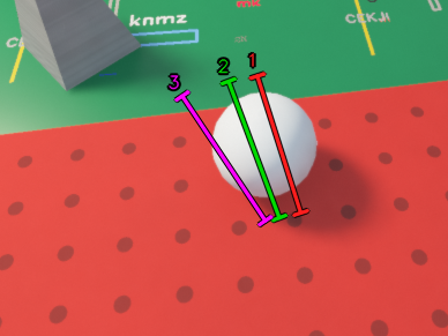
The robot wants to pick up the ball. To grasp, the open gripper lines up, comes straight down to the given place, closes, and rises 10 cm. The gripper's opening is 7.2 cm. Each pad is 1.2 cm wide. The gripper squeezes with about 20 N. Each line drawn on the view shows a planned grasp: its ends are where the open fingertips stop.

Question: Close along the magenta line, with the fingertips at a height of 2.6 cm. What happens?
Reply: It slips out as the fingers close.
